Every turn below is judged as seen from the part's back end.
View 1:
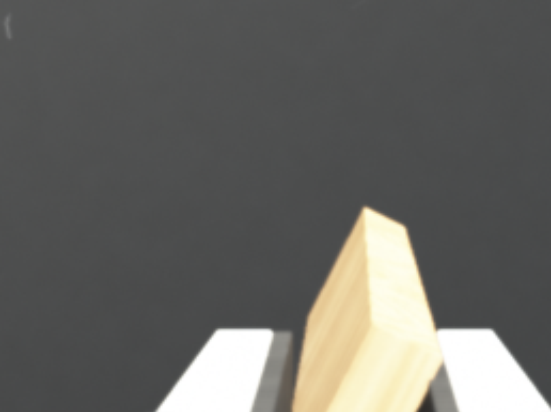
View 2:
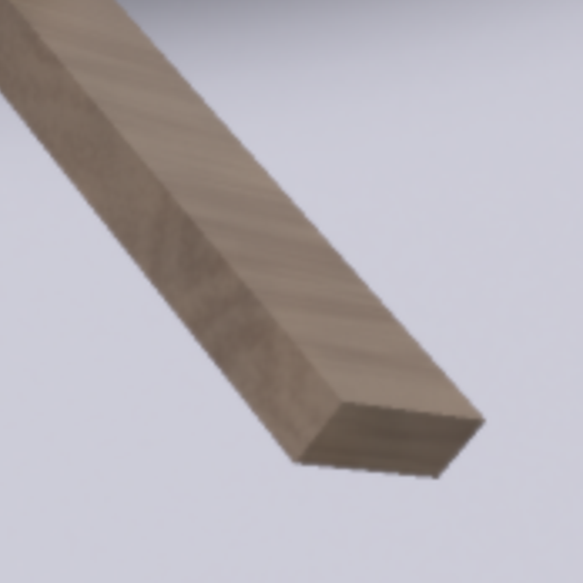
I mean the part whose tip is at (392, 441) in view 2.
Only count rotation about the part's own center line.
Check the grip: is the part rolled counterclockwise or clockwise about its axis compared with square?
Clockwise

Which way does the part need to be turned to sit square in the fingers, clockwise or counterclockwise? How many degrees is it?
27 deg counterclockwise
